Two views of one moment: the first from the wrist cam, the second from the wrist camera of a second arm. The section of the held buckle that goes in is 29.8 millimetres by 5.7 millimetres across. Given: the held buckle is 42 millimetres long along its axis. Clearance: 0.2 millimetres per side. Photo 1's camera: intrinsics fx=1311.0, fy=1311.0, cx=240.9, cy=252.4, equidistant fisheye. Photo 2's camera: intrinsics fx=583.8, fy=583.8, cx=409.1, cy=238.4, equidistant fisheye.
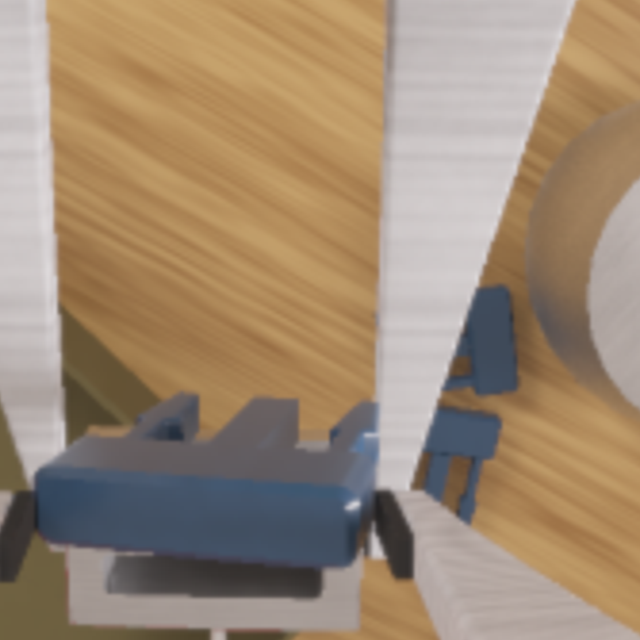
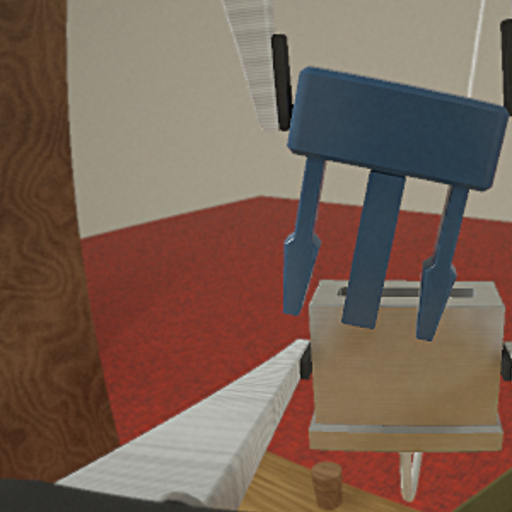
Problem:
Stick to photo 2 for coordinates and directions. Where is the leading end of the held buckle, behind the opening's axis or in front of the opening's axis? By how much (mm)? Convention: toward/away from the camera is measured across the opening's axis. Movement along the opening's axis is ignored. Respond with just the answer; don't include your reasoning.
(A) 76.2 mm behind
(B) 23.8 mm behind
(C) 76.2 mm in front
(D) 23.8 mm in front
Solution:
D
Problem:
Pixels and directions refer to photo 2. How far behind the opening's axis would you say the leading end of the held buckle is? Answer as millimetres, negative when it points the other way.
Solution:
-23.8
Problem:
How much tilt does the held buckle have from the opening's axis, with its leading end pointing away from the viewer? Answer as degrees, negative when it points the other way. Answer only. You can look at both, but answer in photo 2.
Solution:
4
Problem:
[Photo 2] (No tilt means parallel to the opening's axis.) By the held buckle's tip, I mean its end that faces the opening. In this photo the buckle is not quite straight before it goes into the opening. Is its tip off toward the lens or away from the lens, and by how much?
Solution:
Away from the lens, 4°
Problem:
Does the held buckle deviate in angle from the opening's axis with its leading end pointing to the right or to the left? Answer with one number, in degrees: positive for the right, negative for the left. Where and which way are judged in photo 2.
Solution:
-11
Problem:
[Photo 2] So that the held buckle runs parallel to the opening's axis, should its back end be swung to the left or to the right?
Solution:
Left
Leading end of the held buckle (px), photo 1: x=276, y=418
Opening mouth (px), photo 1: x=212, y=577
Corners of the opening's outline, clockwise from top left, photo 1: x=101, y=553, x=323, y=558, x=322, y=599, x=103, y=594
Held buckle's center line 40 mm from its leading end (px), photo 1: x=193, y=514
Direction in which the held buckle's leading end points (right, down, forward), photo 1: [0.23, -0.12, 0.96]
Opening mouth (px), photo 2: x=407, y=292
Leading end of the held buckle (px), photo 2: x=358, y=320
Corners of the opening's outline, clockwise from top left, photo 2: x=339, y=287, x=474, y=288, x=477, y=297, x=336, y=296
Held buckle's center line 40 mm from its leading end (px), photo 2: x=404, y=97
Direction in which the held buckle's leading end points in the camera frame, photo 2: [-0.21, 0.93, 0.30]
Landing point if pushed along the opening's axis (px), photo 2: x=358, y=335
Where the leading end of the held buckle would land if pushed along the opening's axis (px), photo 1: x=277, y=411
